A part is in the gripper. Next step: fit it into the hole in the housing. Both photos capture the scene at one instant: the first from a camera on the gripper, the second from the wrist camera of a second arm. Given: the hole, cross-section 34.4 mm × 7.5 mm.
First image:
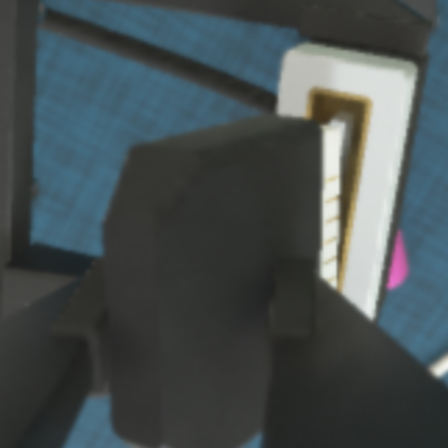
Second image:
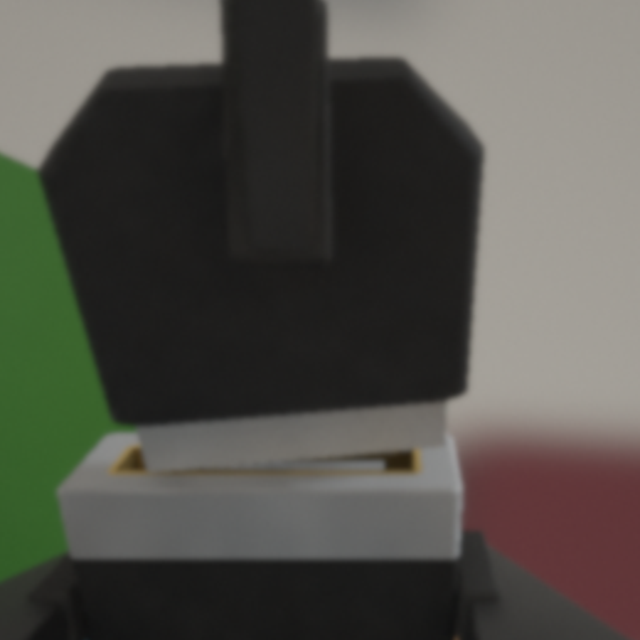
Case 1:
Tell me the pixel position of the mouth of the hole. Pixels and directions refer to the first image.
(323, 214)
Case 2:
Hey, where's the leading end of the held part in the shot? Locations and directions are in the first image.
(316, 242)
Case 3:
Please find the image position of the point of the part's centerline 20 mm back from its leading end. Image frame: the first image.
(236, 282)
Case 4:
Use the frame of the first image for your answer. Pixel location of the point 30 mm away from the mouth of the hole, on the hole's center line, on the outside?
(261, 294)
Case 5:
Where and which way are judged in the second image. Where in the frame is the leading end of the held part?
(298, 442)
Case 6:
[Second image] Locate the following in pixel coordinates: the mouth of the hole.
(269, 459)
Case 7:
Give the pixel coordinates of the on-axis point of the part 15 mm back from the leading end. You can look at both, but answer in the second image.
(286, 328)
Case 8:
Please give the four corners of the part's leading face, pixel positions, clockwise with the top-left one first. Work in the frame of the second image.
(153, 437), (435, 413), (445, 448), (147, 474)
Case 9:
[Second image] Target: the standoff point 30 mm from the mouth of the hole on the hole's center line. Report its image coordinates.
(249, 187)
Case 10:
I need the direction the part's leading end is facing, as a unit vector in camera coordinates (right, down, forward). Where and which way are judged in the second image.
[0.00, 0.75, 0.66]
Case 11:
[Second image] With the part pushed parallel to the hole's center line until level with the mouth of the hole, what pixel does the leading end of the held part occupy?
(299, 459)
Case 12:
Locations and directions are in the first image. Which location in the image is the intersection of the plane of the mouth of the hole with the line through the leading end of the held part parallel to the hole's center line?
(319, 237)
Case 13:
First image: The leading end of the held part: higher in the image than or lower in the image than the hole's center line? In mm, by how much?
4 mm lower
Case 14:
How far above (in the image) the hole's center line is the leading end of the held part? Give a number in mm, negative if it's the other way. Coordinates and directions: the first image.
-4
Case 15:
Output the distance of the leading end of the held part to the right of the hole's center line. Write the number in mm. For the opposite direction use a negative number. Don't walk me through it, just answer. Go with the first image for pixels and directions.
0
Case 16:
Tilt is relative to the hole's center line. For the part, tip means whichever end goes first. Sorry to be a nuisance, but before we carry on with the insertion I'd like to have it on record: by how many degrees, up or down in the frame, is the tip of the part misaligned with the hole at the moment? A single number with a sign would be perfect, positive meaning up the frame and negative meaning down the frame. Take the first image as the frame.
-2°
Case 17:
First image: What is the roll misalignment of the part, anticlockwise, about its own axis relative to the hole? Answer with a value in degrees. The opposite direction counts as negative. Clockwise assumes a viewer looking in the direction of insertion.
+8
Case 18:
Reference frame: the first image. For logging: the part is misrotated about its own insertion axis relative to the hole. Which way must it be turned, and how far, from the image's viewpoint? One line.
clockwise 8 degrees
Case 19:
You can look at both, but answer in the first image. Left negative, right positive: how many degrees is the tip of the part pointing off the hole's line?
16°
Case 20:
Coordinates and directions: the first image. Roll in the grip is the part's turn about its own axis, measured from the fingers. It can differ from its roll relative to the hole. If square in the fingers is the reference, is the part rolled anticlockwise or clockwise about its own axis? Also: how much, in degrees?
1° clockwise
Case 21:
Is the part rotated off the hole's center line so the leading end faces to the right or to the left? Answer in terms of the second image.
Right
